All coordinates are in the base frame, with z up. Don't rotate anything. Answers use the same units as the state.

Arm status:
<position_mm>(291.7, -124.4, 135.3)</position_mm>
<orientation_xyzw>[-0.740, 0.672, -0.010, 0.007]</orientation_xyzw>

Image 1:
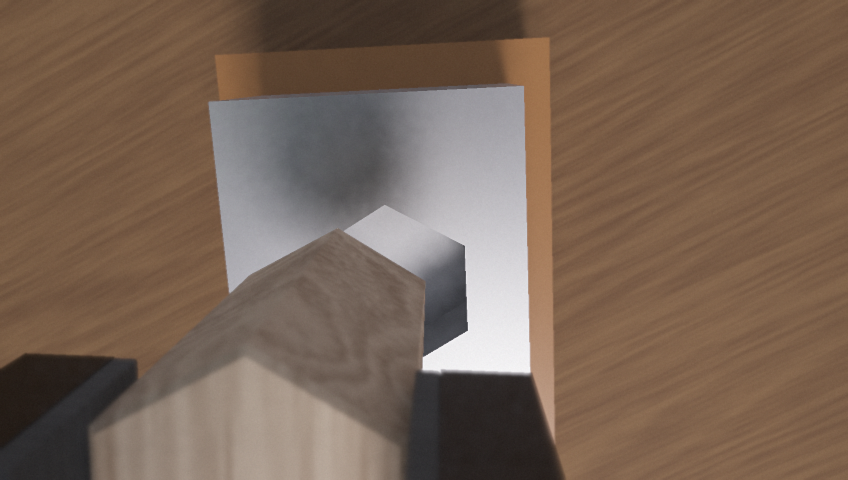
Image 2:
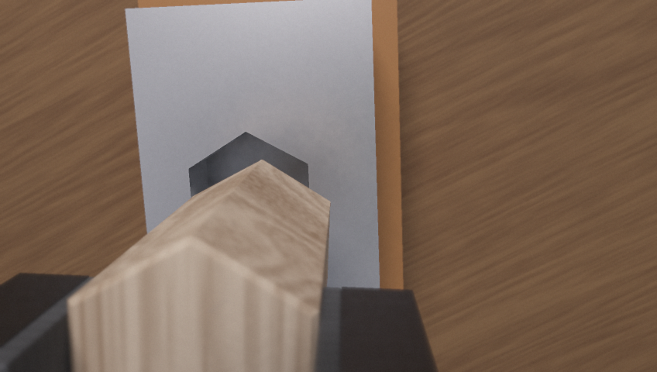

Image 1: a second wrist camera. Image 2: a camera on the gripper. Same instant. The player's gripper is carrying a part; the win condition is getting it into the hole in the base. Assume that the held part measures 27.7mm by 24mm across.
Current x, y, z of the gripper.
(291.7, -124.4, 135.3)
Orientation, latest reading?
[-0.740, 0.672, -0.010, 0.007]
